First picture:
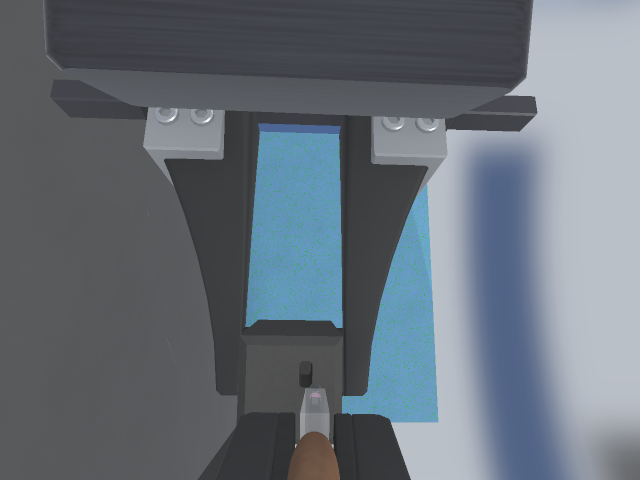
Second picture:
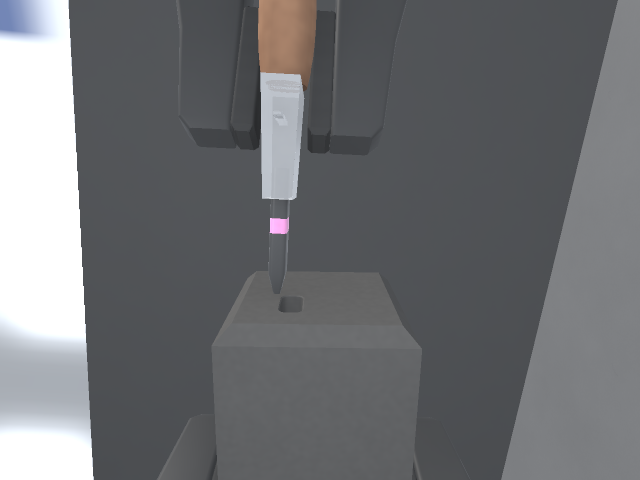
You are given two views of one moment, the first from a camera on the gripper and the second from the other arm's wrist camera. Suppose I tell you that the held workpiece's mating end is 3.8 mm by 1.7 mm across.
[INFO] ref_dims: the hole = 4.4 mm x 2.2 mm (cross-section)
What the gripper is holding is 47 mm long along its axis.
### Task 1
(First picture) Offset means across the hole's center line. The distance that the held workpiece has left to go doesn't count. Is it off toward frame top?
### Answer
No
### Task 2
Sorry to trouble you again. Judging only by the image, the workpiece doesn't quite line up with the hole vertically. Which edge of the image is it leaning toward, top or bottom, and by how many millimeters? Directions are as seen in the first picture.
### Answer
Bottom, 3 mm
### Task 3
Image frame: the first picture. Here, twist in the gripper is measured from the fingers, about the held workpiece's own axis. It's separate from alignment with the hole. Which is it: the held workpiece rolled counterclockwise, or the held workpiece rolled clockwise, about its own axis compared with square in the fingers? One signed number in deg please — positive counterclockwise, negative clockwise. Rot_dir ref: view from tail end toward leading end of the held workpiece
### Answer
0
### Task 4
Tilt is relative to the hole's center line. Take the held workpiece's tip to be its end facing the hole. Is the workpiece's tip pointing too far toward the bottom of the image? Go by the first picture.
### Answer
No
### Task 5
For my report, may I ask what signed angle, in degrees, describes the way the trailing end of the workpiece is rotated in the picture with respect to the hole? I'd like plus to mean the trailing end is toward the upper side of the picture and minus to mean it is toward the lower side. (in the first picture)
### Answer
-6°
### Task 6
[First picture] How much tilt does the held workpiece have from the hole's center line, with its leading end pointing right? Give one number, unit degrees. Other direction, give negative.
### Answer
2
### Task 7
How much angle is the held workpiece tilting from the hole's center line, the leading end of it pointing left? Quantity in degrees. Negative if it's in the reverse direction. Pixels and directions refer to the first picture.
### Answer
-2
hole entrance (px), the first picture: (305, 374)
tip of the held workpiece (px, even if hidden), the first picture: (315, 390)
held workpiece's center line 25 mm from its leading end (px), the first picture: (313, 472)
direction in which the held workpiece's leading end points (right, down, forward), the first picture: [0.00, 0.00, 1.00]
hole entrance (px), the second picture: (291, 303)
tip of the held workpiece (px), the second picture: (277, 291)
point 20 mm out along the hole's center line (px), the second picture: (291, 94)
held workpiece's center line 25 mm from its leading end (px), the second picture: (286, 46)
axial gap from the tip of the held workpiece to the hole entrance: 0 mm
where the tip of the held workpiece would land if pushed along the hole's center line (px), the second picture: (277, 294)
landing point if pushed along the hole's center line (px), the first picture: (315, 390)
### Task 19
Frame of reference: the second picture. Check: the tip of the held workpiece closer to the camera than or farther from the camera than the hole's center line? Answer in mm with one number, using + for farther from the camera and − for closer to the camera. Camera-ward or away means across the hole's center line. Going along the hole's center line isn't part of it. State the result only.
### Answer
3
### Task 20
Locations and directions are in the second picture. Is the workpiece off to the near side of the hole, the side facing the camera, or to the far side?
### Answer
far
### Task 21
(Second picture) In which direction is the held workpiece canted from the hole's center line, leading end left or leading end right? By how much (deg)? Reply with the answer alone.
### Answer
left, 2 degrees
